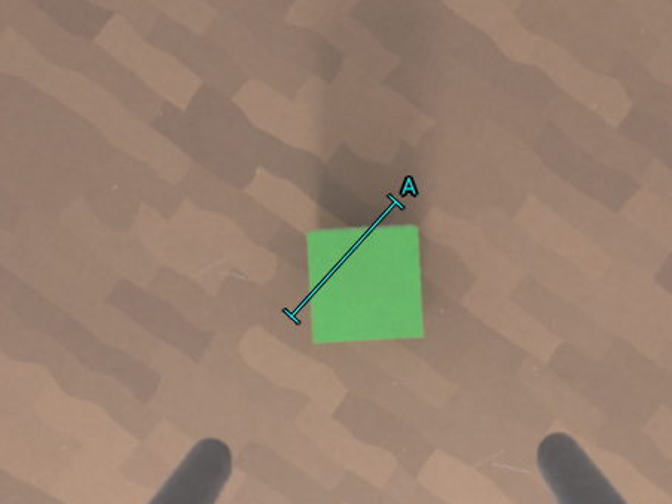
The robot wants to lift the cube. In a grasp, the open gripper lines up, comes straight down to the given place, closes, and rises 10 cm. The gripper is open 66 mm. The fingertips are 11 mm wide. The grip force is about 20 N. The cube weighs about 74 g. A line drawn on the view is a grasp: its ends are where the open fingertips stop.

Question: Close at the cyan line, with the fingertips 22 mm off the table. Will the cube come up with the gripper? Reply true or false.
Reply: false
